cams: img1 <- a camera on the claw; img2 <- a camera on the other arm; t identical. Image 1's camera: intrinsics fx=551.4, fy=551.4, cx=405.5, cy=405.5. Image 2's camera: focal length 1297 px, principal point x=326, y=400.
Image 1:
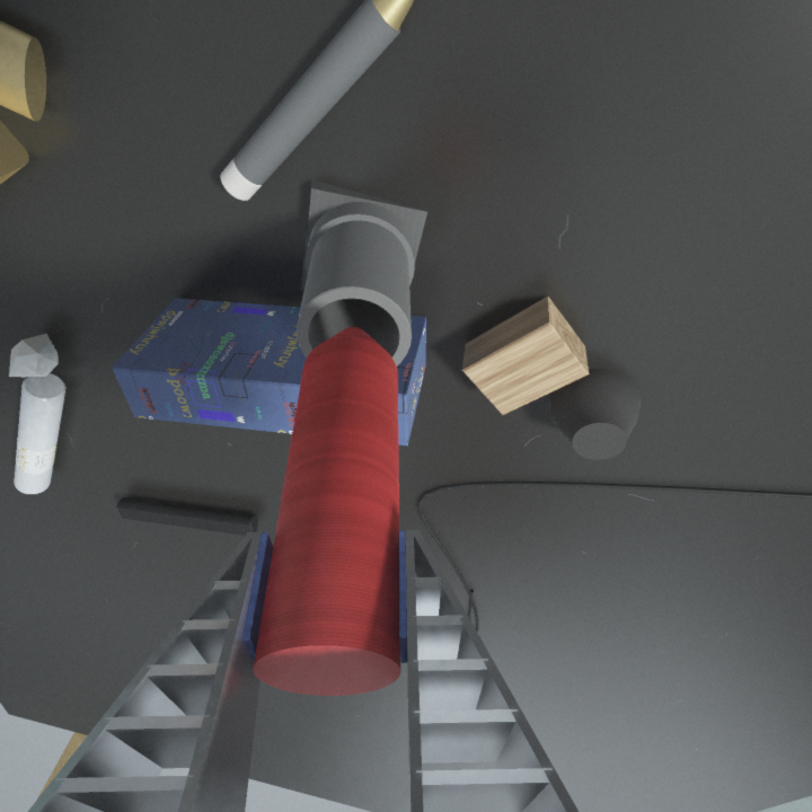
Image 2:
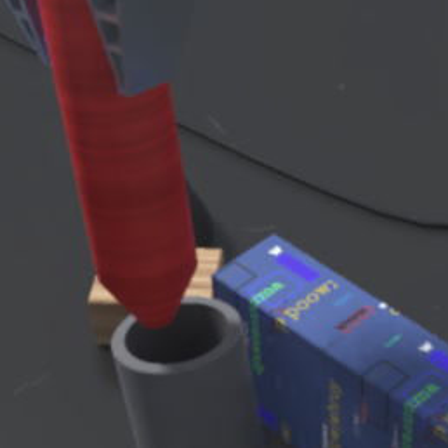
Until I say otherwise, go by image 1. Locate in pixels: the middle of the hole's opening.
x=354, y=337

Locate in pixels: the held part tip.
x=353, y=338

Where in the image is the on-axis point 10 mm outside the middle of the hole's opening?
x=352, y=359

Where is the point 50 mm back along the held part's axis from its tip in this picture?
x=342, y=487

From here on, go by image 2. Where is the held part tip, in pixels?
x=157, y=319

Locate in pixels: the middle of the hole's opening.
x=176, y=332

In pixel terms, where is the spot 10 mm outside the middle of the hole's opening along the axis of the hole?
x=169, y=299

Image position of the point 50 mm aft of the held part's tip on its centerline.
x=122, y=132

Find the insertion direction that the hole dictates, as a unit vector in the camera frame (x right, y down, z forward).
[0.11, 0.78, 0.61]

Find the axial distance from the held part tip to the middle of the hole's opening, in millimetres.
6.3 mm

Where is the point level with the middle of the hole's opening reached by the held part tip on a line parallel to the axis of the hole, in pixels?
x=161, y=340

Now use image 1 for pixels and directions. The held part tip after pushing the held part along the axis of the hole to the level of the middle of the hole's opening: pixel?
x=354, y=325

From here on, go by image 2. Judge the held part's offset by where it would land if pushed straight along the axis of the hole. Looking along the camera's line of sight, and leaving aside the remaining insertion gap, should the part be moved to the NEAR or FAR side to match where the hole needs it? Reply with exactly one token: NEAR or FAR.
FAR

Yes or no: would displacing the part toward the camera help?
No

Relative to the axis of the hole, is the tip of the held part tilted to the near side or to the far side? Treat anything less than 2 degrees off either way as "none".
none
